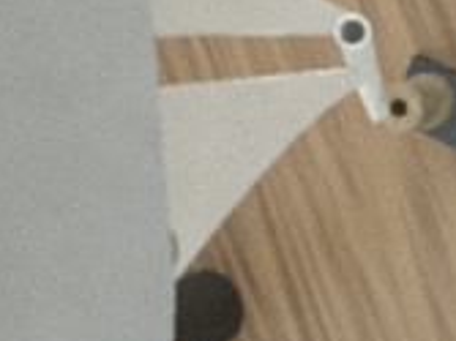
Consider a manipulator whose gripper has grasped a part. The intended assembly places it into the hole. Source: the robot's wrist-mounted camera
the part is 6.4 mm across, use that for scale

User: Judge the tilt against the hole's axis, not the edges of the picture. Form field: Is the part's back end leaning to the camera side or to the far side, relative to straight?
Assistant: The back end leans 27.5° to the camera side.
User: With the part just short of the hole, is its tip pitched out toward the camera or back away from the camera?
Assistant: Back away from the camera
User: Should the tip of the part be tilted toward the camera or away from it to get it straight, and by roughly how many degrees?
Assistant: Toward the camera, 27.5°
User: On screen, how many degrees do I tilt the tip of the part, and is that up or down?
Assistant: 6.9°, up
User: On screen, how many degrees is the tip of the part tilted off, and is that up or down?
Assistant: 6.9°, down
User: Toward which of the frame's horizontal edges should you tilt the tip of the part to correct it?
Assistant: Toward the top edge
